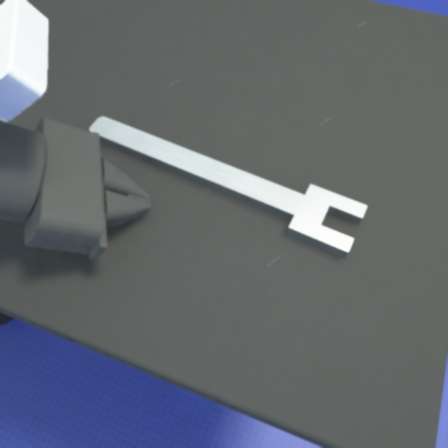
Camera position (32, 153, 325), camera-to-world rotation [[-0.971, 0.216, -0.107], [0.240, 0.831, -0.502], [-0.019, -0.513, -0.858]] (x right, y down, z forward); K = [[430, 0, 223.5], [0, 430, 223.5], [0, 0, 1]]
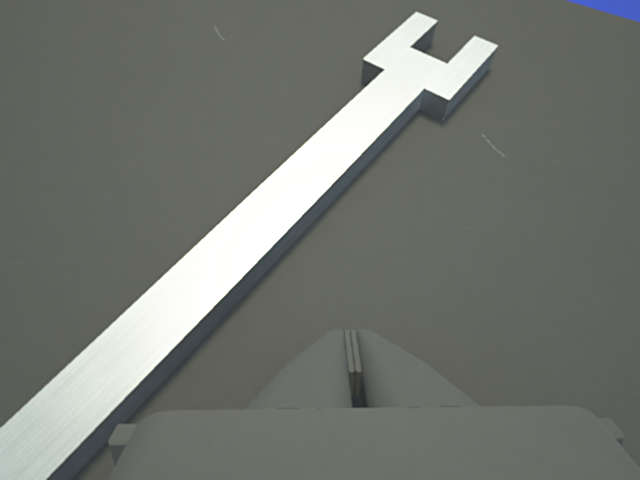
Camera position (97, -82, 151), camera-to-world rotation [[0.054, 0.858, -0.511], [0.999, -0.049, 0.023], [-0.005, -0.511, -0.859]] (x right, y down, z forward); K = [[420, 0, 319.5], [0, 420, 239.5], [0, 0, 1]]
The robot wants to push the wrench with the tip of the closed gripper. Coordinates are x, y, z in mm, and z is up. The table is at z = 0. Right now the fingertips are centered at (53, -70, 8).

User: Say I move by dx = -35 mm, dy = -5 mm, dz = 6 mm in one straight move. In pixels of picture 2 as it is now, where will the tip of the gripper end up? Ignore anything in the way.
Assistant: (328, 246)

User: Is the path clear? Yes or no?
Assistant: Yes

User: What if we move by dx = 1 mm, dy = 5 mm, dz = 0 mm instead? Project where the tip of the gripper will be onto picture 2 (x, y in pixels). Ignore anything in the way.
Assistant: (364, 342)

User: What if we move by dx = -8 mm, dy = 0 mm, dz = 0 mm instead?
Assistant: (347, 318)
